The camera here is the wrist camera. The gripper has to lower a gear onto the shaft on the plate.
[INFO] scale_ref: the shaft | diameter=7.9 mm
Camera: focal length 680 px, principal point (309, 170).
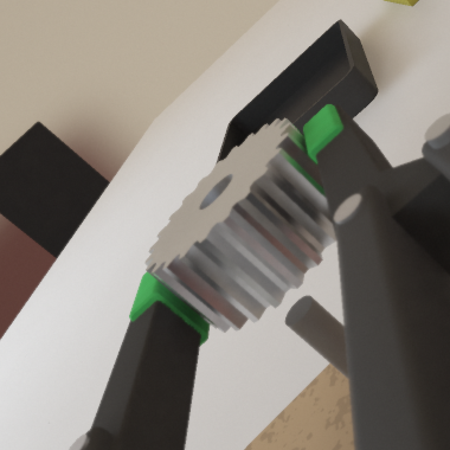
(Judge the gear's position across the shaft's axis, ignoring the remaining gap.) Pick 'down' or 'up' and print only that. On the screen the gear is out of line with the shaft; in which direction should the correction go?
down
